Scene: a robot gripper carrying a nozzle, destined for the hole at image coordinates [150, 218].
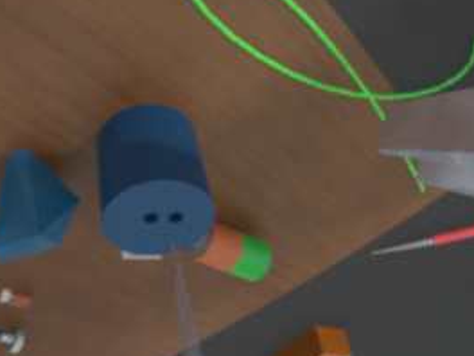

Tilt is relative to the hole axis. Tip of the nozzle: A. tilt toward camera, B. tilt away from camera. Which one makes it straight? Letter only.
A
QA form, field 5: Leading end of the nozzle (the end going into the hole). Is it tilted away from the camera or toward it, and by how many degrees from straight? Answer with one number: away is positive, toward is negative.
2.8°
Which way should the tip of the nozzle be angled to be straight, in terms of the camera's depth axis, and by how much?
Toward the camera, 2.8°
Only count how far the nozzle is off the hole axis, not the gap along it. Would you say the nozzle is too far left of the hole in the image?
No
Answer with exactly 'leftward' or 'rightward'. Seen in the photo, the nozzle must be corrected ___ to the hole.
leftward
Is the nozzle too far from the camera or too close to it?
Too close to the camera, by 33.8 mm.
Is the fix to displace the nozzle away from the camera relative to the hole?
Yes
